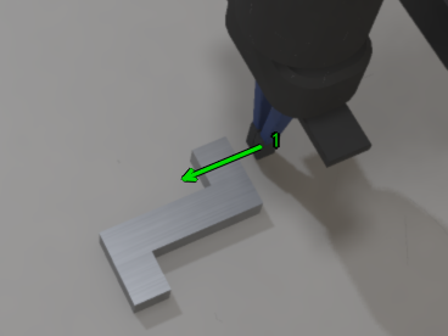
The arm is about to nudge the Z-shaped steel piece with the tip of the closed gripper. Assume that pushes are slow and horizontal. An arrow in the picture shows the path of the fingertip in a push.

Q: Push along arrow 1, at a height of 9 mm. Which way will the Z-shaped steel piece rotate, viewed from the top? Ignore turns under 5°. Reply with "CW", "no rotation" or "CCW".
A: CCW
